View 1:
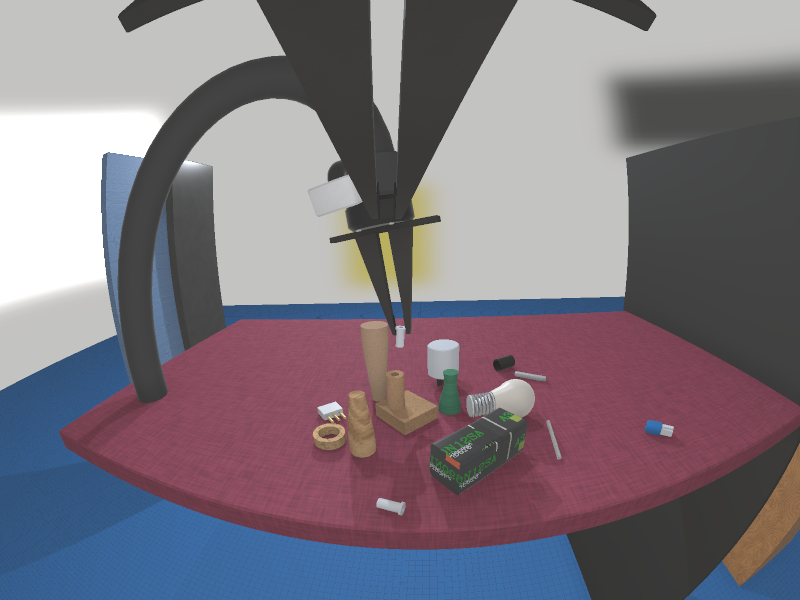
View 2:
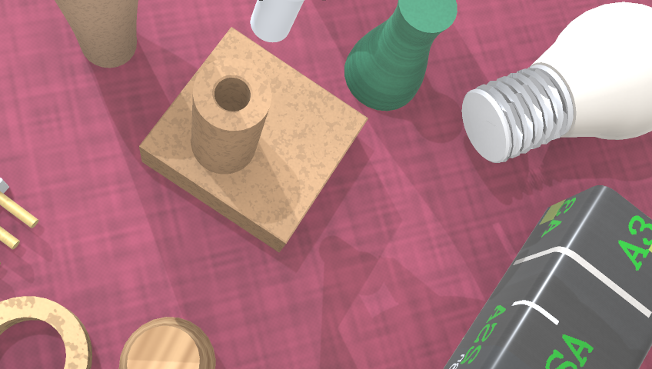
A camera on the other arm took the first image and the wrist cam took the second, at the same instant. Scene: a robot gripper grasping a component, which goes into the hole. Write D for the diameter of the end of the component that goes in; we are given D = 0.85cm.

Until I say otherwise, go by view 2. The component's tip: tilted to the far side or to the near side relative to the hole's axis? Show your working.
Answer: If it were straight, the component would be seen about 28° from end-on
It's seen about 32° from end-on
Its upper end leans 32 - 28 = 4° to the far side, so its tip points to the near side
So: Near side

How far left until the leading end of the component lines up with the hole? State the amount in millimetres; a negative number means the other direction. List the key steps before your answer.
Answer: Tip at [270, 24], hole at [232, 93]
Gap along the axis ≈ 31.8 mm
Pushed straight in, it lands at [255, 82]
Its miss has a component of 20.3 px right
Scale that way ≈ 4.02 px/mm
Offset = 20.3 / 4.02 = 5.0 mm
So: +5.0

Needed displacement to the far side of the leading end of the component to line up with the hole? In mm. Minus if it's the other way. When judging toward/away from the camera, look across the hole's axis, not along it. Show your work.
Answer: View 2: tip at [270, 24], hole at [232, 93]
View 1: tip at [399, 346], hole at [394, 374]
Let g be the gap along the axis, d the offset away from view 2's camera, and s the offset to the right in view 2
s ≈ 5.0 mm
In view 2 it looks 15.8 mm out along the axis: 0.37 g + 0.93 d - 0.03 s = 15.8
In view 1 it looks 29.1 mm out along the axis: 0.9 g + 0.38 d - 0.22 s = 29.1
Solving: g = 31.6 mm, d = 4.6 mm
So: -4.6
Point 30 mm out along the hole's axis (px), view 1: [393, 348]
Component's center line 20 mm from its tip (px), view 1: [400, 328]
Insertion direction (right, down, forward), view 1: [0.04, 0.98, 0.21]
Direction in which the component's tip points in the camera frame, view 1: [-0.06, 0.98, 0.20]
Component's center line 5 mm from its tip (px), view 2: [275, 12]
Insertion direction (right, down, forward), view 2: [-0.19, 0.25, 0.95]
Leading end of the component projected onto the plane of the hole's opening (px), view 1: [400, 373]

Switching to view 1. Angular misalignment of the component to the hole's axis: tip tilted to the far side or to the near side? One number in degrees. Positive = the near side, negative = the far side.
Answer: +1
